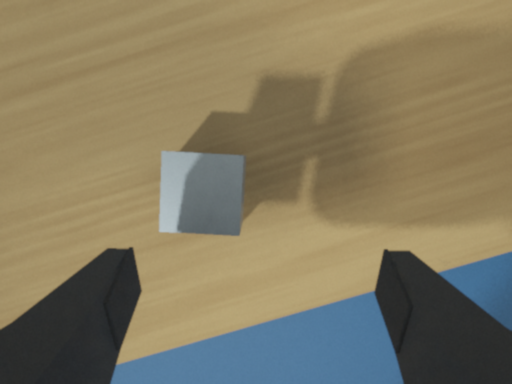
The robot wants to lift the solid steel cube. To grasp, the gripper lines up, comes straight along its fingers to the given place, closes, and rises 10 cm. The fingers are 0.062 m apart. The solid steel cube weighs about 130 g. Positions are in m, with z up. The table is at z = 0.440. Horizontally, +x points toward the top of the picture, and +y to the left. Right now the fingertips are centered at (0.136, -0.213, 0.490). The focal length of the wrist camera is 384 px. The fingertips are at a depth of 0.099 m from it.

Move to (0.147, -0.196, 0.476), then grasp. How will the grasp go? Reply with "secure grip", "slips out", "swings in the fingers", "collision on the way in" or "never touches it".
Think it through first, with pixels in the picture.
Open fingertips: (93, 219) and (305, 221)
Their height above the table: 0.036 m
Way in: clear.
Between the pads: nothing. They close 0.007 m short of it.
Answer: never touches it
